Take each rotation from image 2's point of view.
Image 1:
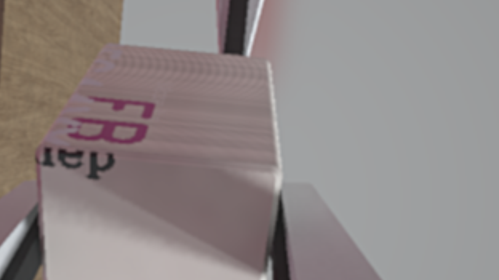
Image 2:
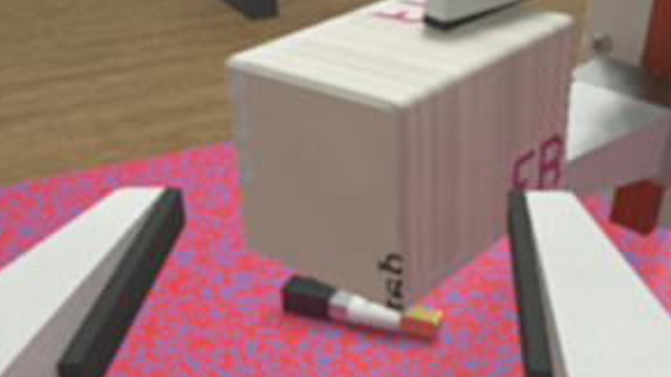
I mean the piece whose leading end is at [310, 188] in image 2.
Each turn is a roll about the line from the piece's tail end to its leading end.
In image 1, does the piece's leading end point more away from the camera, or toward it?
away
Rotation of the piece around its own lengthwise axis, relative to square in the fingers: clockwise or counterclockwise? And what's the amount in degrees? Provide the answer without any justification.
counterclockwise, 5°
